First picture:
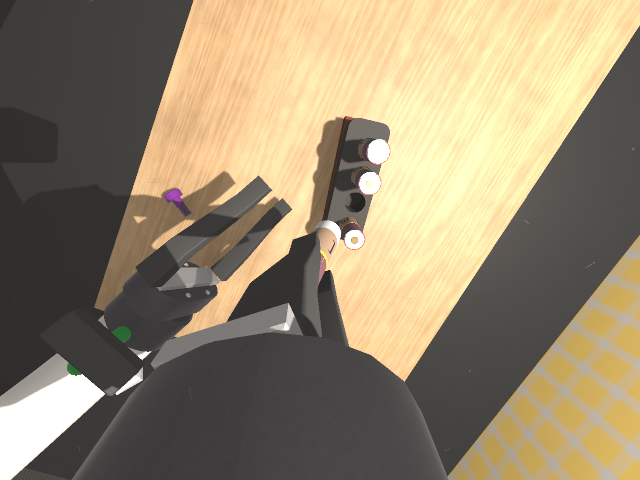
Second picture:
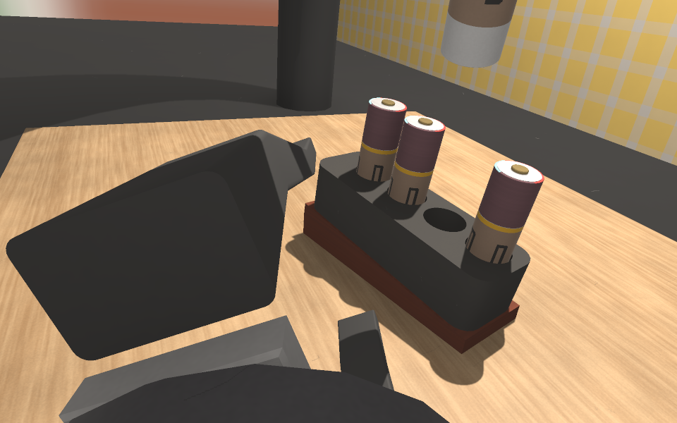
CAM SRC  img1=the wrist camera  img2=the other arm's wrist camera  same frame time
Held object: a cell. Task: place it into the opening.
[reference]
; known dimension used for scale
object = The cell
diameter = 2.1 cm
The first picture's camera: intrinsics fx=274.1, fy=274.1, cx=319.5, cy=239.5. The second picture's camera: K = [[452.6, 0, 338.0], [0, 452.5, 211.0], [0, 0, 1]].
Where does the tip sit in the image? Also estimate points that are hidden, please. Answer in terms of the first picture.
x=327, y=232
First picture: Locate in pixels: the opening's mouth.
x=355, y=202
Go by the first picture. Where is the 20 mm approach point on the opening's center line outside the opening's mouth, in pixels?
x=358, y=207
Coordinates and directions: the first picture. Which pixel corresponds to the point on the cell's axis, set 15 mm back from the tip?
x=323, y=240
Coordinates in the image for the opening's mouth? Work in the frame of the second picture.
x=444, y=219
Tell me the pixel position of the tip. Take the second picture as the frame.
x=470, y=53
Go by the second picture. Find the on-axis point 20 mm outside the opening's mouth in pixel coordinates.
x=455, y=185
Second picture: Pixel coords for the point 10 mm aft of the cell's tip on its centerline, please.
x=476, y=25
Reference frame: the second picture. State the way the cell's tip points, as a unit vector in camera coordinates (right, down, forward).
[-0.01, 0.67, 0.74]
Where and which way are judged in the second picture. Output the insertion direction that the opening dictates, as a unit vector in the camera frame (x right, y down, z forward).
[-0.14, 0.84, 0.53]
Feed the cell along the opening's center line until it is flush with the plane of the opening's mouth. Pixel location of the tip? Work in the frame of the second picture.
x=414, y=248
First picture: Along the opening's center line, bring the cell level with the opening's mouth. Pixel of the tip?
x=322, y=205
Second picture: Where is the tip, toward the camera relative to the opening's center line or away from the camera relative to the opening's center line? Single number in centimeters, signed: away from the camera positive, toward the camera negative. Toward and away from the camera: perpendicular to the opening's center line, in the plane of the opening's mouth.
-3.3
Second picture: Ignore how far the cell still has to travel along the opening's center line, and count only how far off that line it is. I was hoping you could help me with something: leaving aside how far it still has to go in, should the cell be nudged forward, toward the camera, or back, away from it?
back
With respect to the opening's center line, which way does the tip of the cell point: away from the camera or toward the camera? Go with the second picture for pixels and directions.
away
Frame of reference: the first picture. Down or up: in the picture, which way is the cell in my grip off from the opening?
down
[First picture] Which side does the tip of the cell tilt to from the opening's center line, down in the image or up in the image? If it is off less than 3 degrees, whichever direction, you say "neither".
up
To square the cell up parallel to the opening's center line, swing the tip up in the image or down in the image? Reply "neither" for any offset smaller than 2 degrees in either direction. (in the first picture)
down
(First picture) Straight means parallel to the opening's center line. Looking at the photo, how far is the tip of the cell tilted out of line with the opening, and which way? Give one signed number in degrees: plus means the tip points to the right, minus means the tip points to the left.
16.9°
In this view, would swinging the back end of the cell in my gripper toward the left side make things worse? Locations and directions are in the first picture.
Yes
